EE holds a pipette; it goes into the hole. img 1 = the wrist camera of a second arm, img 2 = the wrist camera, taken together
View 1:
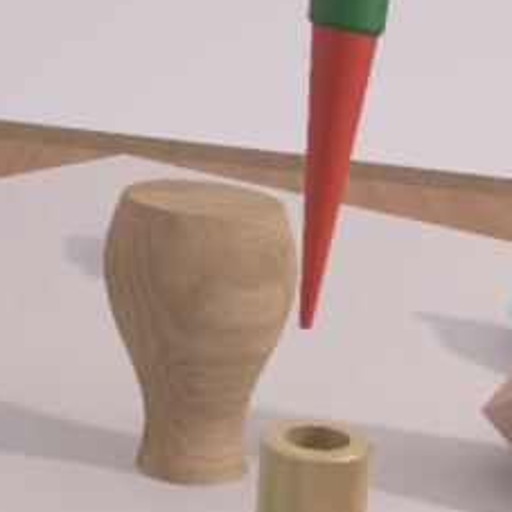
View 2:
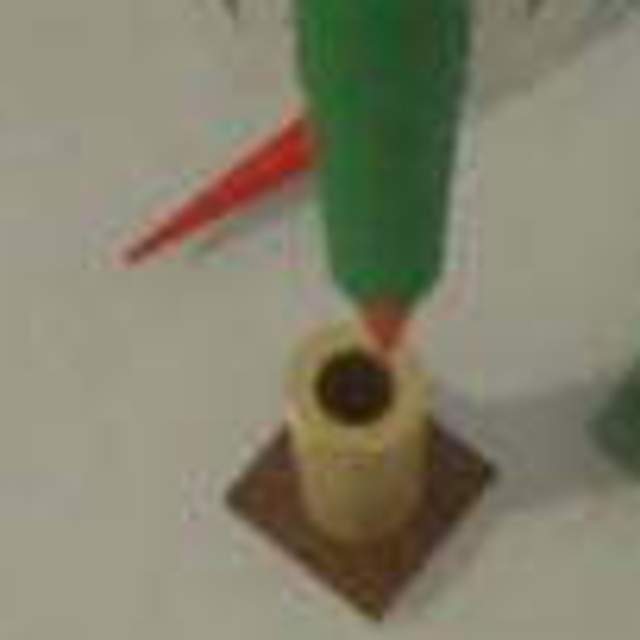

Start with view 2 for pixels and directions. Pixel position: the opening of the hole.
[356, 387]

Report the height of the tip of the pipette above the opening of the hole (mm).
17 mm

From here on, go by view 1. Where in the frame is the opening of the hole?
[317, 437]

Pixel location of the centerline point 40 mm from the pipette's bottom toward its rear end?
[341, 59]

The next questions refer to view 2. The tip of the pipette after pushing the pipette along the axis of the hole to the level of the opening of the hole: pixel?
[386, 390]

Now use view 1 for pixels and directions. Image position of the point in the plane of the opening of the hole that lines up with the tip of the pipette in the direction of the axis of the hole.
[296, 431]

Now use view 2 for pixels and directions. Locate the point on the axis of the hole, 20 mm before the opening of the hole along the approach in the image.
[353, 335]

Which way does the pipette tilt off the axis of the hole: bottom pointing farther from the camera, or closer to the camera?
Farther

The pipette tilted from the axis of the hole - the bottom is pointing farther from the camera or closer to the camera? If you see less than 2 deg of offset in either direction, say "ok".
Farther

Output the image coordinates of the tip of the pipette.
[386, 346]

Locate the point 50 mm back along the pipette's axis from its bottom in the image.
[385, 241]

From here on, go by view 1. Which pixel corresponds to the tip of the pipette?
[304, 328]
